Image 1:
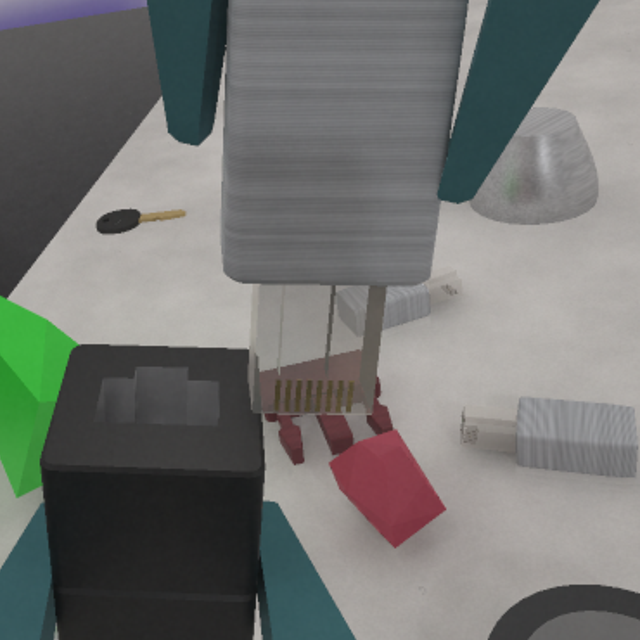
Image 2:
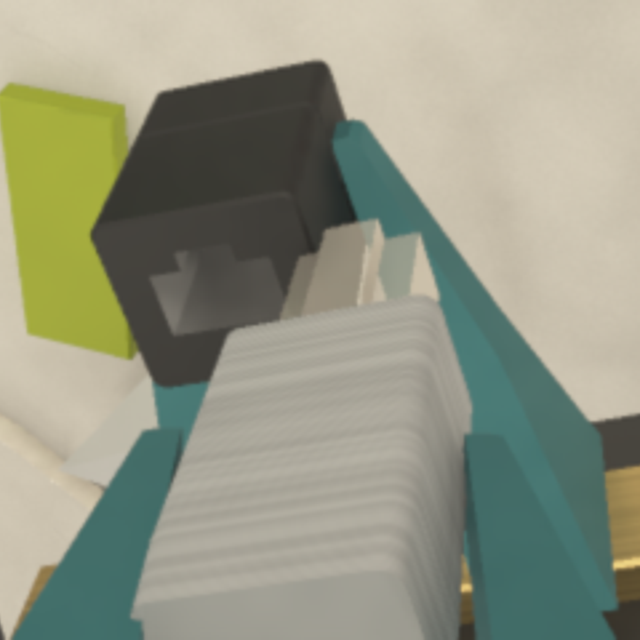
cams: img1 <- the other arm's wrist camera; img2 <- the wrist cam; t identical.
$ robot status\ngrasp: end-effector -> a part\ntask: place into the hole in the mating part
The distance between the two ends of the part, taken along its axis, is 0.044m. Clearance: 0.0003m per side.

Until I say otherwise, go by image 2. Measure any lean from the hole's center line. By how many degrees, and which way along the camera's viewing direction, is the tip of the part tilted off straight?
6° away from the camera
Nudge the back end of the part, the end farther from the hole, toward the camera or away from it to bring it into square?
Away from it
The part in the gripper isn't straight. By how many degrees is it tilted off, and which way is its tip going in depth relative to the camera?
6°, tip away from the camera
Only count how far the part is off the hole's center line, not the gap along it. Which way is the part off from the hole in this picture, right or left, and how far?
Right, 13 mm
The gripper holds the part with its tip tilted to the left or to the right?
The tip is tilted to the right.
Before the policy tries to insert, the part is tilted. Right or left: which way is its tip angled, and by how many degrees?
Right, 3 degrees
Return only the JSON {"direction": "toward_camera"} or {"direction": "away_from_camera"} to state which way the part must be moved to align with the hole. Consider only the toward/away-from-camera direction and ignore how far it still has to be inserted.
{"direction": "away_from_camera"}
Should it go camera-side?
No.
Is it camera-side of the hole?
Yes.
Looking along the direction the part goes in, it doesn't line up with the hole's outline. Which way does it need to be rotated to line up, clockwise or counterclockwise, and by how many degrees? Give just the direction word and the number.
clockwise 2
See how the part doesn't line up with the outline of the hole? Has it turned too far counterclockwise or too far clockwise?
counterclockwise
